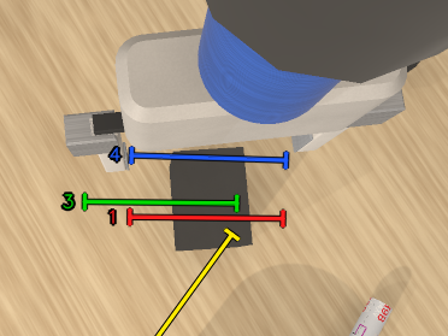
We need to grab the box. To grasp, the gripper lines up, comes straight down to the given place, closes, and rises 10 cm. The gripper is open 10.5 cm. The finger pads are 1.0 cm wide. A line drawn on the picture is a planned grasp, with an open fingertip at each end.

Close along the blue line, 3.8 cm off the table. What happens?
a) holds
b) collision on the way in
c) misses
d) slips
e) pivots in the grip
a
